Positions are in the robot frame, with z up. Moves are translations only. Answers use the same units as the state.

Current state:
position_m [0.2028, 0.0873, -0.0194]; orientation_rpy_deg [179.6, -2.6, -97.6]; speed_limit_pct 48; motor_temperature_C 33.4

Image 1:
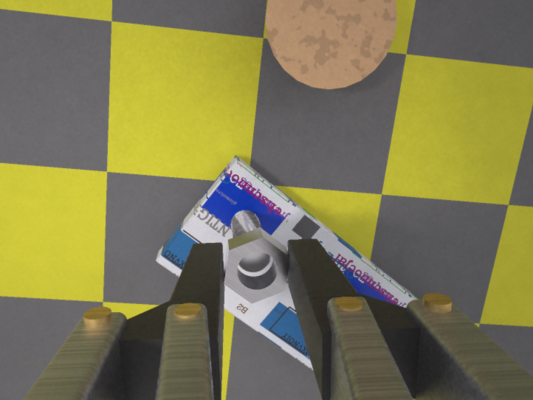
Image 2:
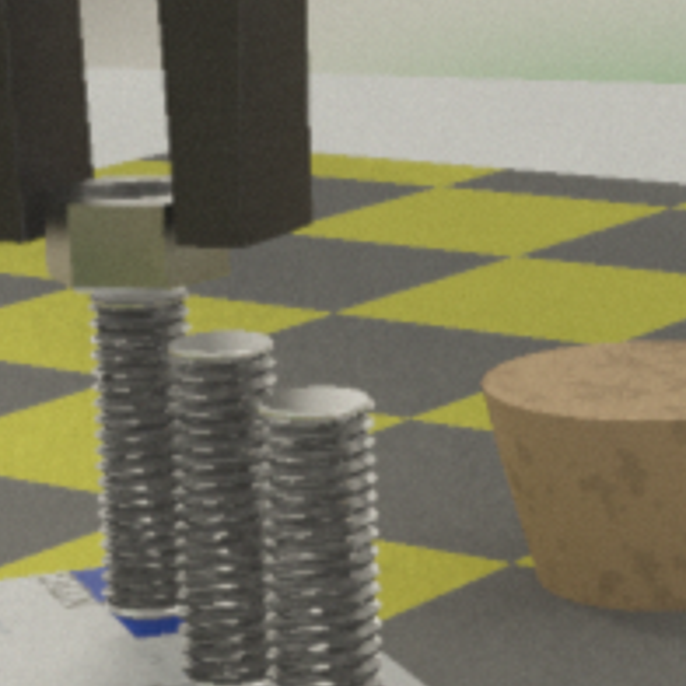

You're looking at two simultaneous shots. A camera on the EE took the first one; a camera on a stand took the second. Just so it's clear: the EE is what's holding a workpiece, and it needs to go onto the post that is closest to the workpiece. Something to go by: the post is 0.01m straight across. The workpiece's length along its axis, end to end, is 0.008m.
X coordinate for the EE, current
0.2028
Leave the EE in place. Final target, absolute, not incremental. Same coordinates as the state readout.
[0.2028, 0.0873, -0.0194]
